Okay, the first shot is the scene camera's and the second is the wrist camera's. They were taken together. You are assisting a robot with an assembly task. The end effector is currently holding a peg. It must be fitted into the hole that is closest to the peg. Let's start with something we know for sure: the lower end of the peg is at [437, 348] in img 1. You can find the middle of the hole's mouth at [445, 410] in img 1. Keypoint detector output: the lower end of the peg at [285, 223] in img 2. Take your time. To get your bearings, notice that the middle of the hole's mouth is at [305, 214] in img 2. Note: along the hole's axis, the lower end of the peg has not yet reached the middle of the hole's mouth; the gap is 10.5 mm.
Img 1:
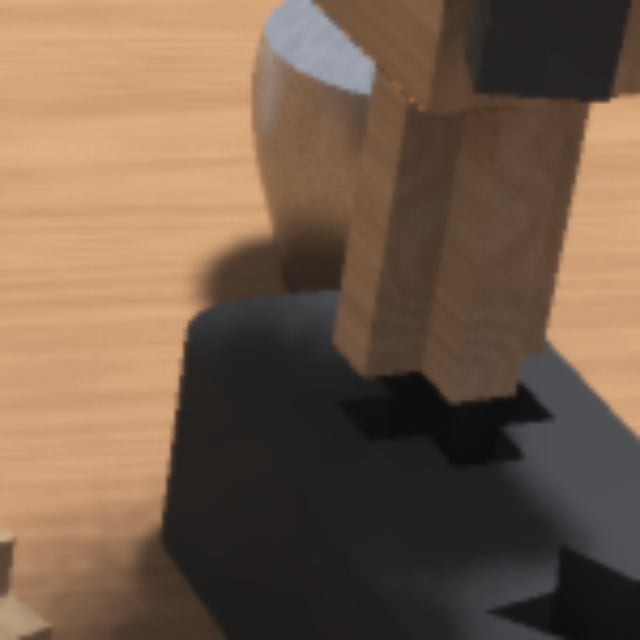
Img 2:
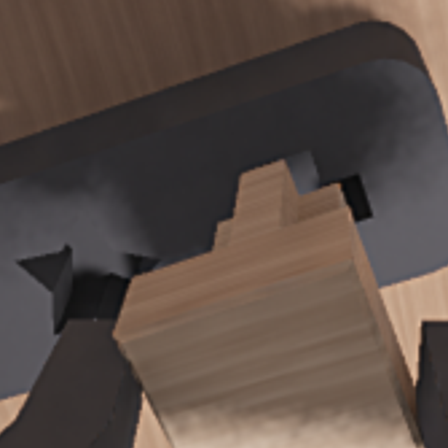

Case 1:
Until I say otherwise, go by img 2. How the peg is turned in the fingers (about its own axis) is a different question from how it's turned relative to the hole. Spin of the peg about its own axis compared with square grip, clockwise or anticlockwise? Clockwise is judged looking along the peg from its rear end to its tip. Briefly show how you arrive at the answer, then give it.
Across its tip, its midline runs from [226, 242] to [345, 202]
Square in the fingers, that would run from [222, 222] to [349, 223]
So it's rolled about 21° anticlockwise
Final answer: Anticlockwise

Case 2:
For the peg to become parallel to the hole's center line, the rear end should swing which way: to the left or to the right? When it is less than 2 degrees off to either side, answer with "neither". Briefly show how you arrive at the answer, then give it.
Tip at [285, 223]
50 mm back along its center line: [277, 373]
If it were straight, that would be at [282, 374]
The difference has a component of 5.4 px to the left
At about 7.17 px/mm, that's 5.4 / 7.17 = 0.8 mm
Its rear end leans asin(0.8 / 50) = 1° that way, so its tip points to the right
Final answer: neither

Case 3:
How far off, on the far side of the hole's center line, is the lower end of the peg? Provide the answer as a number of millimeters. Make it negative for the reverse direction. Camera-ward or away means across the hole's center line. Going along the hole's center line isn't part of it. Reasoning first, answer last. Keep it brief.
Img 2: tip at [285, 223], hole at [305, 214]
Img 1: tip at [437, 348], hole at [445, 410]
Let g be the gap along the axis, d the offset away from img 2's camera, and s the offset to the right in img 2
s ≈ -3.8 mm
In img 2 it looks 1.5 mm out along the axis: 0.41 g + 0.91 d + 0.02 s = 1.5
In img 1 it looks 7.0 mm out along the axis: 0.87 g + 0.1 d + 0.48 s = 7.0
Solving: g = 10.5 mm, d = -3.0 mm
Final answer: -3.0

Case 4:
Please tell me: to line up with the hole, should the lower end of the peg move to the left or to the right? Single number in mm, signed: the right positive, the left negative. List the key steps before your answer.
Tip at [285, 223], hole at [305, 214]
Gap along the axis ≈ 10.5 mm
Pushed straight in, it lands at [286, 200]
Its miss has a component of 19.8 px to the left
Scale that way ≈ 5.14 px/mm
Offset = 19.8 / 5.14 = 3.9 mm
Final answer: 3.9

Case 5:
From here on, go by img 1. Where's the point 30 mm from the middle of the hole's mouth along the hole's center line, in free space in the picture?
[485, 186]

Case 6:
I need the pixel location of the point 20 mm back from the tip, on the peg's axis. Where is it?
[463, 197]

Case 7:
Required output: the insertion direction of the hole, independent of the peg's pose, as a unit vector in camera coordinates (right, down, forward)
[-0.07, 0.83, 0.56]

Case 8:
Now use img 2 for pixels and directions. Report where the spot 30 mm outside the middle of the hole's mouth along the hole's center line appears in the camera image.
[307, 288]

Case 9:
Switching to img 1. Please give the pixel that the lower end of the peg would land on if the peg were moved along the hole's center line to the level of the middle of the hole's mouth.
[424, 425]
